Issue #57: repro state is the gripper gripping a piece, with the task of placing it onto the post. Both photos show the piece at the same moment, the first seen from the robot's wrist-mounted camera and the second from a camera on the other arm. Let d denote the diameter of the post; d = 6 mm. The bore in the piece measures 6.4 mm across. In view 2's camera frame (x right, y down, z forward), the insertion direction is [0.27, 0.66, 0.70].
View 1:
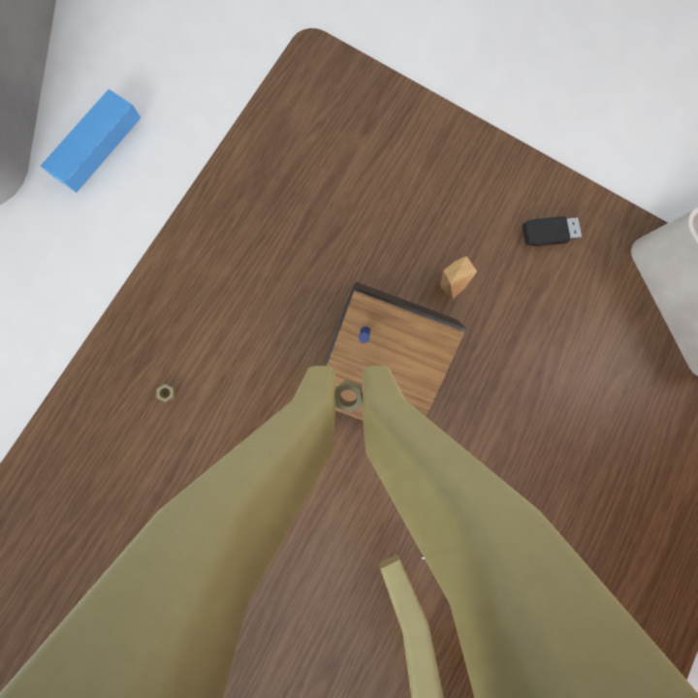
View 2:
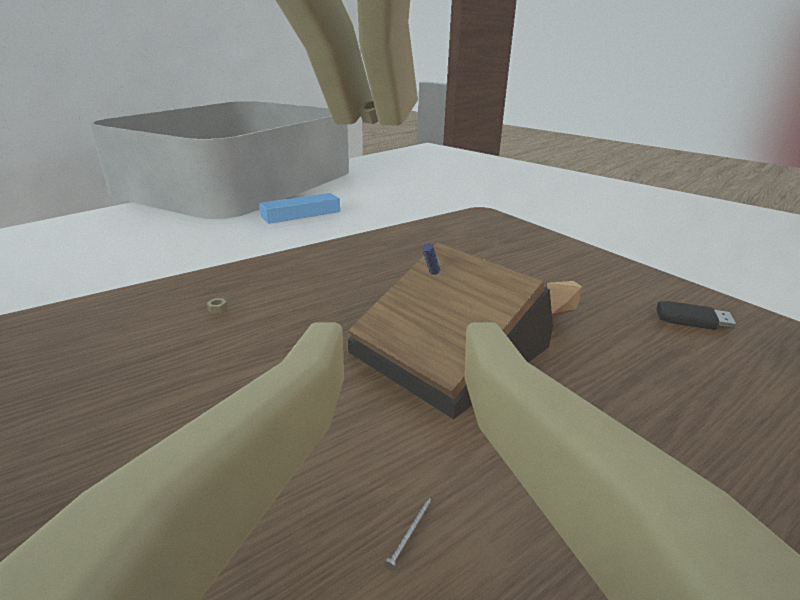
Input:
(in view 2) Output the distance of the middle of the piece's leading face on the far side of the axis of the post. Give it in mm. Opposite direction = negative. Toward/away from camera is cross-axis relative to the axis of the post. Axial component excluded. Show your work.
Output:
View 2: leading end at (376, 117), post at (427, 246)
View 1: leading end at (349, 393), post at (364, 338)
Let g be the gap along the axis, d the offset away from view 2's camera, and s the offset to the right in view 2
s ≈ -3.8 mm
In view 2 it looks 53.9 mm out along the axis: 0.78 g + 0.63 d + 0.01 s = 53.9
In view 1 it looks 20.7 mm out along the axis: 0.23 g - 0.72 d - 0.66 s = 20.7
Solving: g = 71.2 mm, d = -2.5 mm
Answer: -2.5
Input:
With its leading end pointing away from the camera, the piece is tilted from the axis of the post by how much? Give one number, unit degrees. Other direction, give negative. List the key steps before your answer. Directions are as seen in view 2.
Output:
If it were straight, the piece would be seen about 66° from end-on
It's seen about 67° from end-on
Its tail end leans 67 - 66 = 1° further from the camera, so its leading end points nearer to the camera
Answer: -1
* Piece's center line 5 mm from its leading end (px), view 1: (347, 398)
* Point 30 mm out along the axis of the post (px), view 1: (361, 353)
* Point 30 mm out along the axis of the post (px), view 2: (411, 197)
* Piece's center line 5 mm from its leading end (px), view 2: (372, 105)
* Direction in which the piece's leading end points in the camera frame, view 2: [0.29, 0.67, 0.69]
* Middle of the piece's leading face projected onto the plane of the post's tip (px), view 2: (420, 251)
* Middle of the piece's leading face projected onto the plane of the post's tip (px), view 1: (360, 345)
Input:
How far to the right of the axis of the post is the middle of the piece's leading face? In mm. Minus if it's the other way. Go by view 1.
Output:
-2.0
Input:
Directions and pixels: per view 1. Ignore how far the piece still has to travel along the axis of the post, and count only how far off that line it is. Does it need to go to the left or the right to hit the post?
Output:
right
